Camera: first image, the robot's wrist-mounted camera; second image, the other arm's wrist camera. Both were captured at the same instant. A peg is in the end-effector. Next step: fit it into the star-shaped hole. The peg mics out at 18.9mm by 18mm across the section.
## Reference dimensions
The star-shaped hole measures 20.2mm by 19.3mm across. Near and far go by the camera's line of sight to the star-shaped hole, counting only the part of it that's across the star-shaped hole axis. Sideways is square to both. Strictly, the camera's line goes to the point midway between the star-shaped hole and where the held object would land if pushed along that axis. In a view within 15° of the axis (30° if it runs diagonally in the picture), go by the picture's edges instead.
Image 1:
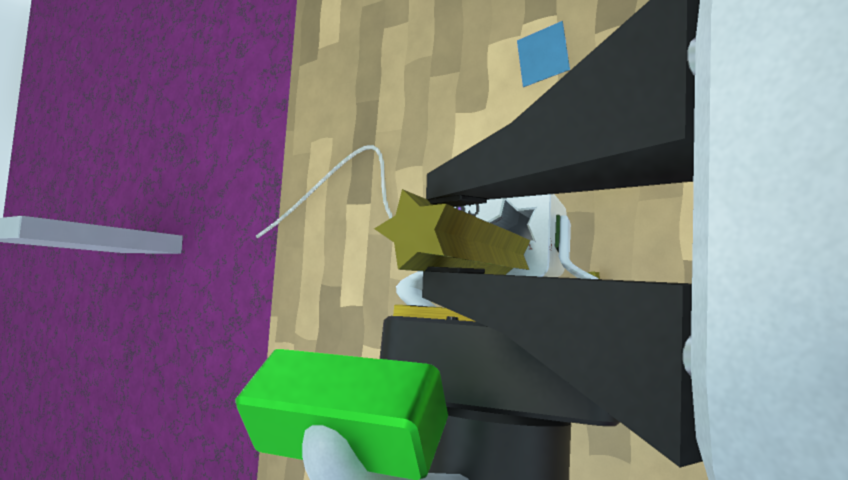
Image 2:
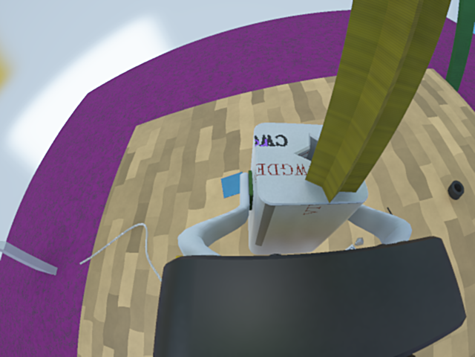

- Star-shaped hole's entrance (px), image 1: [512, 224]
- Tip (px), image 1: [510, 254]
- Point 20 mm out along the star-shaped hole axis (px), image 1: [501, 219]
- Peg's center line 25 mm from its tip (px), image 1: [493, 250]
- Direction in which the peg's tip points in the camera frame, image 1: [0.37, 0.08, 0.92]
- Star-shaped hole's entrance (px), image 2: [323, 154]
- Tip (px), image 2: [331, 179]
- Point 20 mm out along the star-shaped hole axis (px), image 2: [340, 114]
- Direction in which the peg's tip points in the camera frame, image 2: [0.04, 0.57, 0.82]
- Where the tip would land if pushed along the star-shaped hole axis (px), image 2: [330, 180]
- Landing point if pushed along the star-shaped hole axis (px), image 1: [510, 254]
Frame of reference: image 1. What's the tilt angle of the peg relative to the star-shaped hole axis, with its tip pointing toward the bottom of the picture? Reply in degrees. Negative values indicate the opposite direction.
1
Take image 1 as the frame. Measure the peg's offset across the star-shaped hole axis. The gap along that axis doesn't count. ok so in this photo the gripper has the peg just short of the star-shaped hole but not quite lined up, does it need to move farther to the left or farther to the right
farther to the right
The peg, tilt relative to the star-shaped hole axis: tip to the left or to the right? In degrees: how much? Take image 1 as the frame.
2° right
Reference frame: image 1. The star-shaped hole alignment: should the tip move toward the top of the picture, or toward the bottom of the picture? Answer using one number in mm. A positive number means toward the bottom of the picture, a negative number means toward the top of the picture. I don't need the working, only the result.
-12.1
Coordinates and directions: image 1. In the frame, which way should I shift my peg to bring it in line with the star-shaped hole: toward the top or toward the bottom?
top
